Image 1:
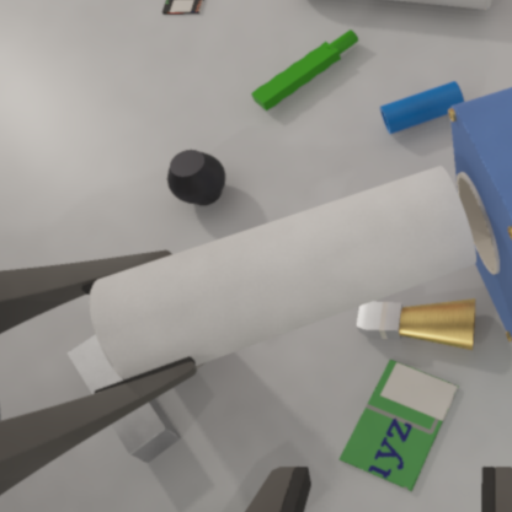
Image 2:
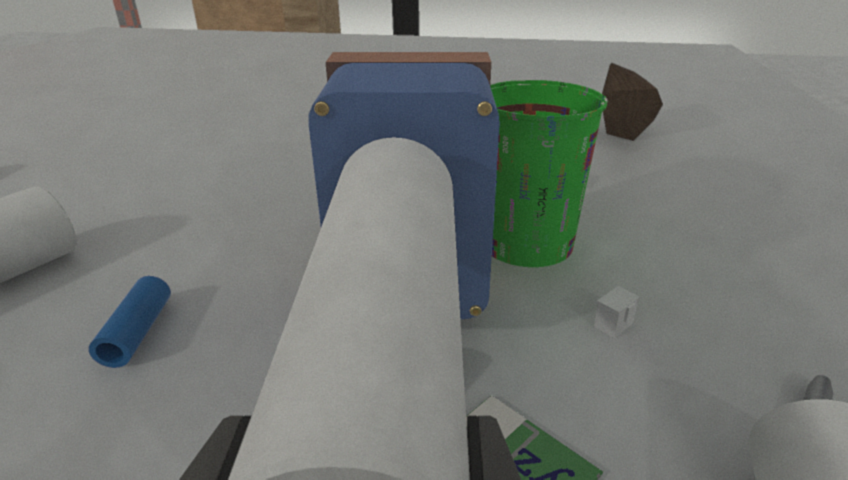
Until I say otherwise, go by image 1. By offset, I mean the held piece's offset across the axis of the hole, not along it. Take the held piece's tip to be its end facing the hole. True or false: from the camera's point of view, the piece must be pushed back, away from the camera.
True

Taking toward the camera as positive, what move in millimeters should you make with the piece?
-16.0 mm

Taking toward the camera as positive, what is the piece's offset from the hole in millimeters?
16.0 mm

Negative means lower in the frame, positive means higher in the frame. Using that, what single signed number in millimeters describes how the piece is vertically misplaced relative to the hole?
+5.8 mm

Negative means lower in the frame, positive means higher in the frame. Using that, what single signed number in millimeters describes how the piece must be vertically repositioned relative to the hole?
-5.8 mm
